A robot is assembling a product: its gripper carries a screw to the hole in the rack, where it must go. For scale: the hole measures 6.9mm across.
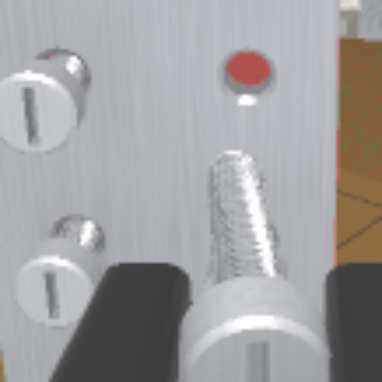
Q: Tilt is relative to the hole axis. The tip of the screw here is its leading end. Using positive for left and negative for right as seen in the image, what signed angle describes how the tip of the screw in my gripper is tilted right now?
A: 6°
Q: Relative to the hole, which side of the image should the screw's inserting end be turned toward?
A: Right
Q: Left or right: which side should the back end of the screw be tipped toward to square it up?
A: Left
